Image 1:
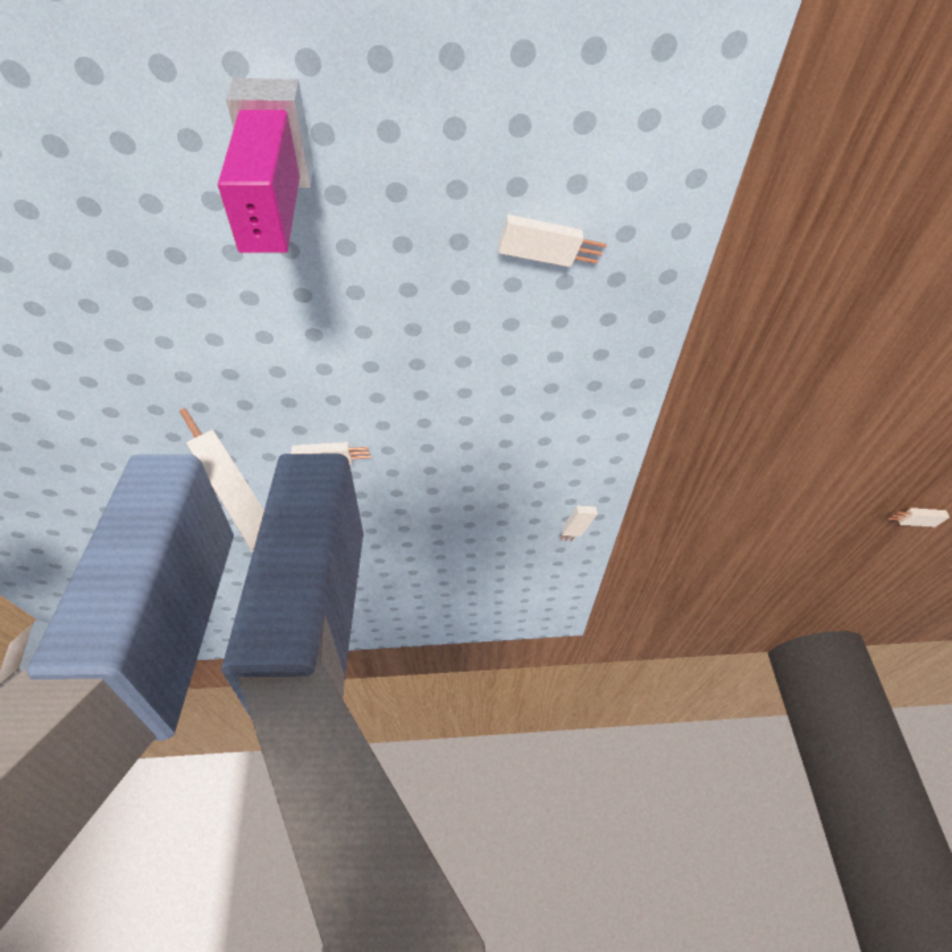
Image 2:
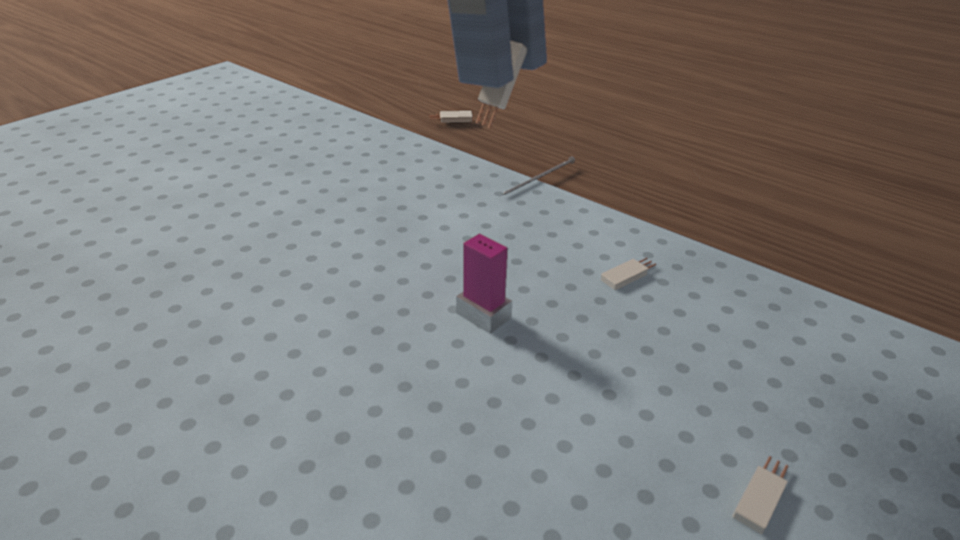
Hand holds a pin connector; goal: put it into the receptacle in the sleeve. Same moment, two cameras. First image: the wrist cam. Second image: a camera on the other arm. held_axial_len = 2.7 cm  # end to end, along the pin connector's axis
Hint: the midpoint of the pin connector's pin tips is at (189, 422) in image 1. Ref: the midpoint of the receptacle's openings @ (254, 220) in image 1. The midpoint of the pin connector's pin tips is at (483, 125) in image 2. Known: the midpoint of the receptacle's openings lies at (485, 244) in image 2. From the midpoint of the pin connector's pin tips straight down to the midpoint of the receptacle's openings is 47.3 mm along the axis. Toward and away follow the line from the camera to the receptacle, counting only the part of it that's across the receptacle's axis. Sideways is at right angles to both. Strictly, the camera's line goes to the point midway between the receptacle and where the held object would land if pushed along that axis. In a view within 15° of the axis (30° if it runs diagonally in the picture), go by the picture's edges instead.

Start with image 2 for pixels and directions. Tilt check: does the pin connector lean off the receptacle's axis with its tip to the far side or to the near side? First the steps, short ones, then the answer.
If it were straight, the pin connector would be seen about 66° from end-on
It's seen about 93° from end-on
Its tail end leans 93 - 66 = 27° to the far side, so its tip points to the near side
=> near side
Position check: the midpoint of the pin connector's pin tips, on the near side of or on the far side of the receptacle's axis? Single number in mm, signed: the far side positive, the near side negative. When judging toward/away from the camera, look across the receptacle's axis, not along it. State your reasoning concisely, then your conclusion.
Image 2: tip at (483, 125), receptacle at (485, 244)
Image 1: tip at (189, 422), receptacle at (254, 220)
Let g be the gap along the axis, d the offset away from image 2's camera, and s the offset to the right in image 2
s ≈ -1.7 mm
In image 2 it looks 37.8 mm out along the axis: 0.82 g + 0.57 d = 37.8
In image 1 it looks 28.7 mm out along the axis: 0.59 g - 0.73 d + 0.35 s = 28.7
Solving: g = 47.4 mm, d = -1.8 mm
=> -1.8
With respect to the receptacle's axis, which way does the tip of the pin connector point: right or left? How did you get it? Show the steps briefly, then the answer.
Tip at (483, 125)
20 mm back along its center line: (506, 64)
If it were straight, that would be at (484, 62)
The difference has a component of 21.9 px right
At about 3.27 px/mm, that's 21.9 / 3.27 = 6.7 mm
Its tail end leans asin(6.7 / 20) = 20° that way, so its tip points left
=> left
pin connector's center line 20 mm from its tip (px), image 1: (251, 522)
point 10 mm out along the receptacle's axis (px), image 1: (246, 255)
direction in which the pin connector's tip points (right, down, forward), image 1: [-0.59, -0.66, 0.46]
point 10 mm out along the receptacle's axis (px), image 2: (486, 221)
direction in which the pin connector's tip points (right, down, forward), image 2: [-0.36, 0.92, 0.17]
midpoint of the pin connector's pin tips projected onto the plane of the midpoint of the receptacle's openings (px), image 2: (480, 247)
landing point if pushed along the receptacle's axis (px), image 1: (238, 220)
